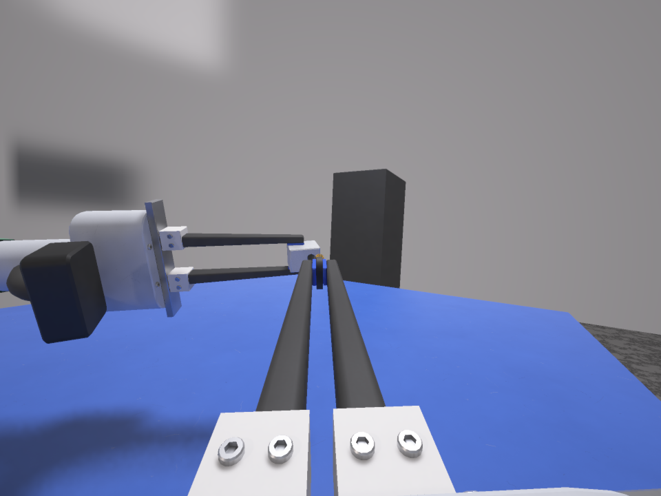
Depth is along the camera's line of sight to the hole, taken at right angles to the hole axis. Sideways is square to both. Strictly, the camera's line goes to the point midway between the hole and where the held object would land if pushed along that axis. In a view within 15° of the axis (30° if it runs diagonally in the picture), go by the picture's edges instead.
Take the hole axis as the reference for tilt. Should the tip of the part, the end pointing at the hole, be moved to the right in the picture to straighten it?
No
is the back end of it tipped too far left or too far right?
left
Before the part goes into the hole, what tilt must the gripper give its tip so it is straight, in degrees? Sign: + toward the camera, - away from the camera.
+7.3°
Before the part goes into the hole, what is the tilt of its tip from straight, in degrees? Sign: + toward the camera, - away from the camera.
-7.3°
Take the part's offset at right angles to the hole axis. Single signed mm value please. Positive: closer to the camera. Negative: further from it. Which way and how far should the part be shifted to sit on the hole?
-23
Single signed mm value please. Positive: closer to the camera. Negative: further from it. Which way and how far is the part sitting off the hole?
23
